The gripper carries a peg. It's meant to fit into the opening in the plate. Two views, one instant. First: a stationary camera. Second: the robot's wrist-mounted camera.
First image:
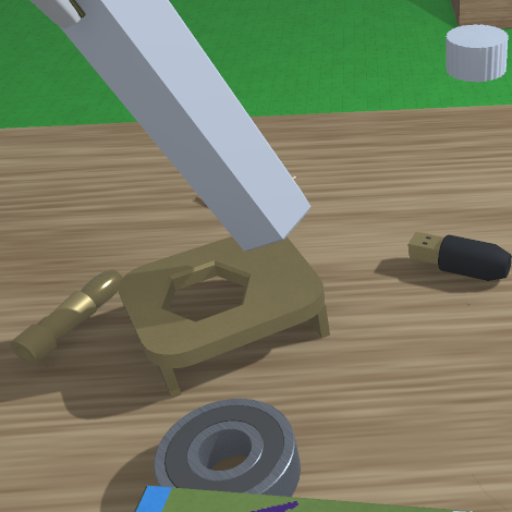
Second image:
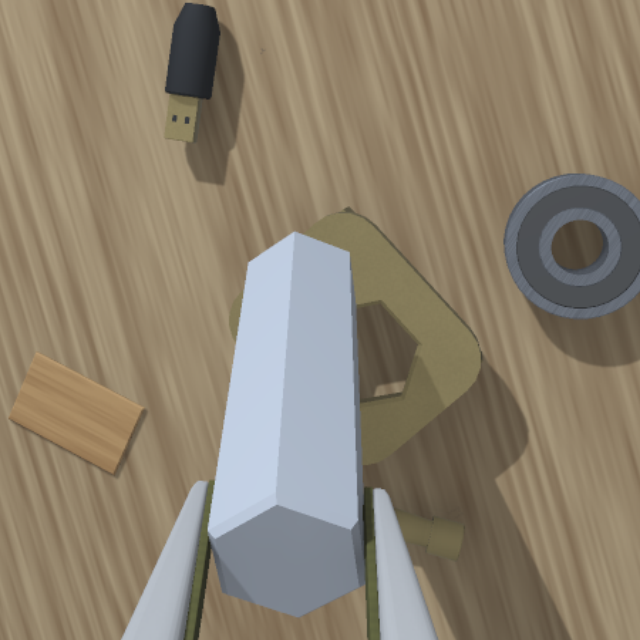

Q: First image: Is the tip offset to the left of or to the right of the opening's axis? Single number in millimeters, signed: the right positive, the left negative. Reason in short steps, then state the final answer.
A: Tip at (274, 222), opening at (205, 289)
Gap along the axis ≈ 19.8 mm
Pushed straight in, it lands at (284, 273)
Its miss has a component of 81.2 px to the right
Scale that way ≈ 3.25 px/mm
Offset = 81.2 / 3.25 = 25.0 mm
Answer: 25.0
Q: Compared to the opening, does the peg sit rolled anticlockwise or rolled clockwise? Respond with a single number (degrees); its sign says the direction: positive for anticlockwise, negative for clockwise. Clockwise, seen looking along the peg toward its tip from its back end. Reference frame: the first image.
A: 22
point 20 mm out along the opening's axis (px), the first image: (189, 237)
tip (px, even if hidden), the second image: (302, 279)
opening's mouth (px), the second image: (363, 355)
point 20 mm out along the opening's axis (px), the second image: (354, 373)
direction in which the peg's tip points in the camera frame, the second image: [0.06, -0.47, 0.88]
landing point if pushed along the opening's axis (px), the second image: (315, 269)
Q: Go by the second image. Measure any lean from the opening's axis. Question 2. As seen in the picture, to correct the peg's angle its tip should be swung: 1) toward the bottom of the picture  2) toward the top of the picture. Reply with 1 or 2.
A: 1
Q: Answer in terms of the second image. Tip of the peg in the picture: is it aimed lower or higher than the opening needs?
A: higher
